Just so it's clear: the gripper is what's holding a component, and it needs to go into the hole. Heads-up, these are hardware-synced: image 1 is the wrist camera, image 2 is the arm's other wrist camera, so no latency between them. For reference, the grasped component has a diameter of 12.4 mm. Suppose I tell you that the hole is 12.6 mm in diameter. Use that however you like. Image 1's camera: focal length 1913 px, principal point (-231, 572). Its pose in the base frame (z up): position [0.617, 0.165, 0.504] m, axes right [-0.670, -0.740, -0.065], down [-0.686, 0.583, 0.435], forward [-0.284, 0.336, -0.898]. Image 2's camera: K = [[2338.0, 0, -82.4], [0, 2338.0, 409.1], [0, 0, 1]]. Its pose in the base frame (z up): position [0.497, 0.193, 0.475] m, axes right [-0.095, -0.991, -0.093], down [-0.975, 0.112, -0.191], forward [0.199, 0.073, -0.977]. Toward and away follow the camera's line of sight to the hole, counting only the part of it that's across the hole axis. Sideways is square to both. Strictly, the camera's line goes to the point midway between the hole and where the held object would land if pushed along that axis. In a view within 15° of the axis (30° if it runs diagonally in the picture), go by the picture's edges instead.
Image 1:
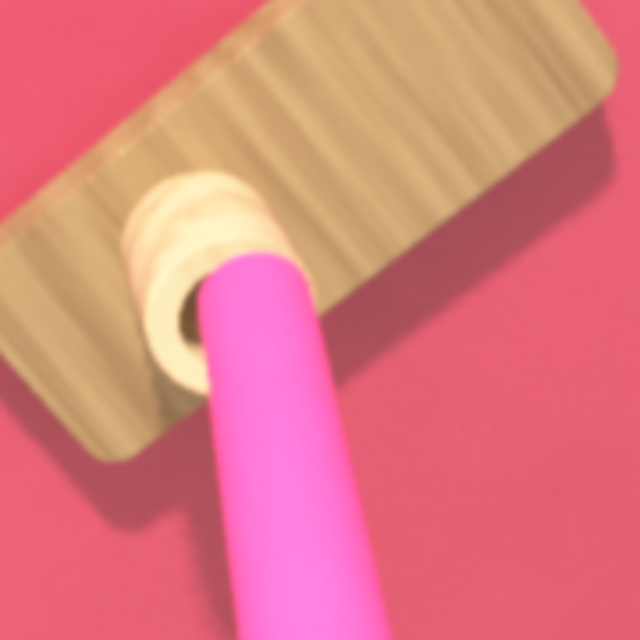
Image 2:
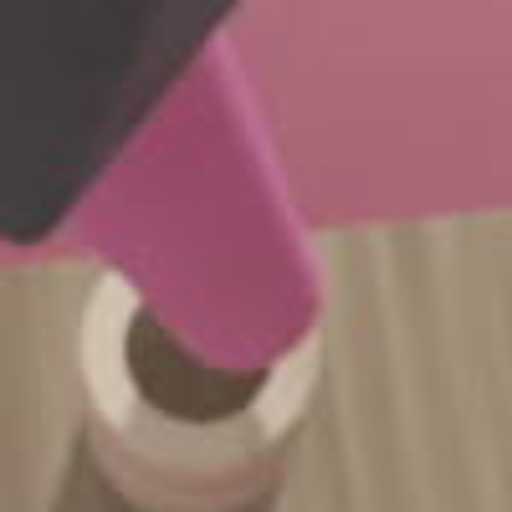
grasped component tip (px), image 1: (254, 302)
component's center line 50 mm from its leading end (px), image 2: (159, 163)
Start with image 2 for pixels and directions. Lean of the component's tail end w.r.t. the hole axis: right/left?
left
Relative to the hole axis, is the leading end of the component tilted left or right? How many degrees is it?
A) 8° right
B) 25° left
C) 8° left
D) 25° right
A
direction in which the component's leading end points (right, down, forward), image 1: [0.13, -0.56, 0.82]
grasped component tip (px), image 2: (242, 293)
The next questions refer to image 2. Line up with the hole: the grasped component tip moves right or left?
left
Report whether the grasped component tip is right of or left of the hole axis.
right
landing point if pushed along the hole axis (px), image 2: (238, 314)
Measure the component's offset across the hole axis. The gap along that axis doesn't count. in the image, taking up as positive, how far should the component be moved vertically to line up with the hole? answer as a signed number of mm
-2.8 mm
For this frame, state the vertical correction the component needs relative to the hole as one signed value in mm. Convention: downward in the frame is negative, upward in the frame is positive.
-2.8 mm
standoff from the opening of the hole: 7.3 mm
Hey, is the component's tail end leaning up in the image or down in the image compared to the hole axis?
down
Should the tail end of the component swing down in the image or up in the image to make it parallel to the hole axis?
up
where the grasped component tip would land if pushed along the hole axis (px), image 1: (244, 283)
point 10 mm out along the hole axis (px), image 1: (245, 346)
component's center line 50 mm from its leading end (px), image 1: (298, 550)
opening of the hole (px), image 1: (232, 318)
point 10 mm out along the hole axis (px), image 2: (202, 321)
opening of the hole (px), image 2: (199, 348)
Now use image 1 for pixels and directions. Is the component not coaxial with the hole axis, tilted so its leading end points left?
no
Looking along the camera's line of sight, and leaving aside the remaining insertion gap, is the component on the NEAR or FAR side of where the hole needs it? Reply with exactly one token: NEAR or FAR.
NEAR
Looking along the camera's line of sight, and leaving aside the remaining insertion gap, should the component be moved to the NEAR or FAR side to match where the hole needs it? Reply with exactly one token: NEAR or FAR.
FAR
